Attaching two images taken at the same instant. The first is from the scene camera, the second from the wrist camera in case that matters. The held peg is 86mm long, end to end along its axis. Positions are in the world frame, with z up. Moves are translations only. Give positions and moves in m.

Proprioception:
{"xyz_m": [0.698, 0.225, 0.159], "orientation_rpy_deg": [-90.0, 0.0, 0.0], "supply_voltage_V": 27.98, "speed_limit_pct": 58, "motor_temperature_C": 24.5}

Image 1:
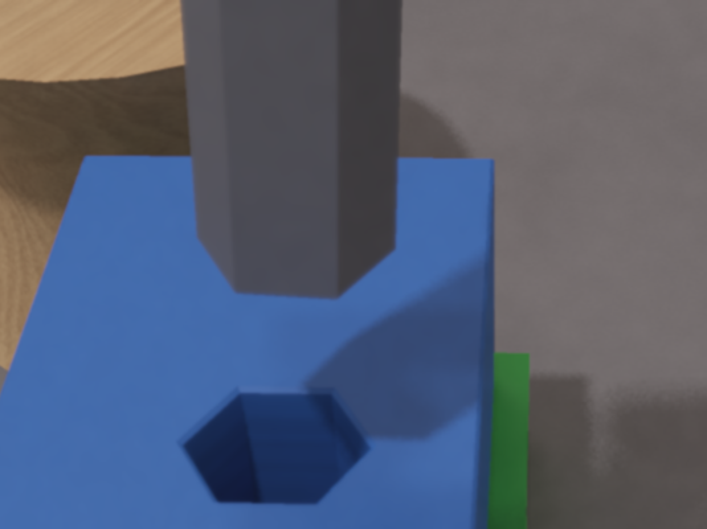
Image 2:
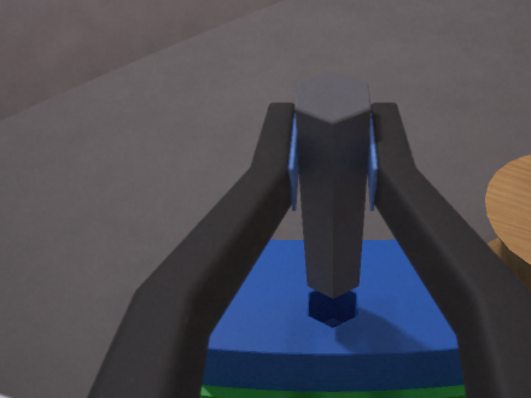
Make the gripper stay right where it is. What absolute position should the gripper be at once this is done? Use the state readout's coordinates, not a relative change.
[0.698, 0.225, 0.159]
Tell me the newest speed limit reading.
58%
